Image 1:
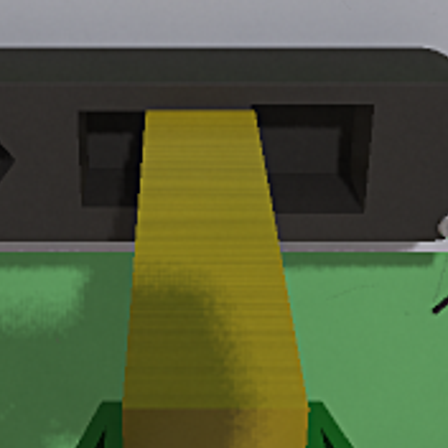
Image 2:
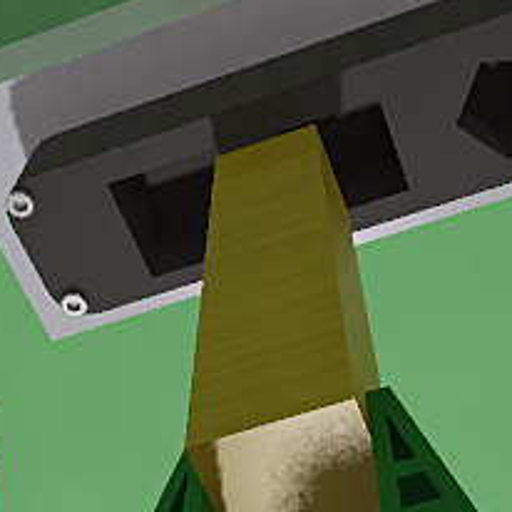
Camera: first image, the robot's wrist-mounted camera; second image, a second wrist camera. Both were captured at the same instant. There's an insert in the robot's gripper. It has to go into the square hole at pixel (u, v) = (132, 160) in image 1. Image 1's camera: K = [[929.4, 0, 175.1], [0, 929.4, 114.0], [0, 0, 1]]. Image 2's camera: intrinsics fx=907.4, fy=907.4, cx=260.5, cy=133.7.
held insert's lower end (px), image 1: [199, 159]
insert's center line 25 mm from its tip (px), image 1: [202, 214]
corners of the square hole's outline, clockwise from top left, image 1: [77, 111], [186, 111], [186, 207], [81, 207]
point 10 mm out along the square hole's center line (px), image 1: [131, 180]
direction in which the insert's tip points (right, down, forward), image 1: [0.00, -0.41, 0.91]
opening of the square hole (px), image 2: [344, 162]
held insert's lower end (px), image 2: [282, 185]
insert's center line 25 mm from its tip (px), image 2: [285, 238]
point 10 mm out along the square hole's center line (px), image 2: [347, 181]
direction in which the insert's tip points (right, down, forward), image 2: [0.00, -0.39, 0.92]
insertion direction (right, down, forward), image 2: [0.00, -0.40, 0.92]
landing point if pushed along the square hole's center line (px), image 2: [282, 184]
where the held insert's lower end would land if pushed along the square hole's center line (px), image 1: [199, 158]

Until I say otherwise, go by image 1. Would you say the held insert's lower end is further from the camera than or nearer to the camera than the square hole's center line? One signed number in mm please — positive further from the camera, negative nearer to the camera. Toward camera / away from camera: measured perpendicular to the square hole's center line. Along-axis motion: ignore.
-0.9

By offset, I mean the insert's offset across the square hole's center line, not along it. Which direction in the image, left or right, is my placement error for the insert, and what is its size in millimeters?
Right, 15.2 mm

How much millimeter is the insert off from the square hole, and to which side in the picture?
15.2 mm to the right

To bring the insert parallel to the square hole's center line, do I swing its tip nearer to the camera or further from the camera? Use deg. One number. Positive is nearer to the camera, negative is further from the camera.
-0.6

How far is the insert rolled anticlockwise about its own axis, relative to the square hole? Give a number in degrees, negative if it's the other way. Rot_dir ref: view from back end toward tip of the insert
0.0
